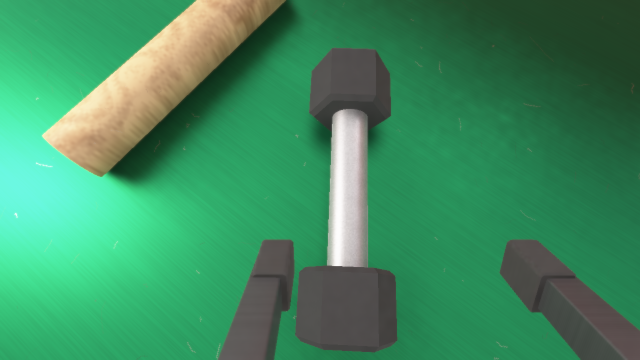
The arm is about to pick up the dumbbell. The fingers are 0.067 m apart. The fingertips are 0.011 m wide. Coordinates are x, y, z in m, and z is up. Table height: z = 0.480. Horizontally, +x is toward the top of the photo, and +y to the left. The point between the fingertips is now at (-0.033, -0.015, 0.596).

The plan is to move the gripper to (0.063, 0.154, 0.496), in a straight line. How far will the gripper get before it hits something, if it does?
About 0.170 m

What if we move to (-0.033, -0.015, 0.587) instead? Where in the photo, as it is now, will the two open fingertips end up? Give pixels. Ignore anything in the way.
(296, 259) and (489, 259)

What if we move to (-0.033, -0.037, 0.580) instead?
(356, 260) and (538, 261)

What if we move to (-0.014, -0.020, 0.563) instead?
(313, 219) and (467, 219)
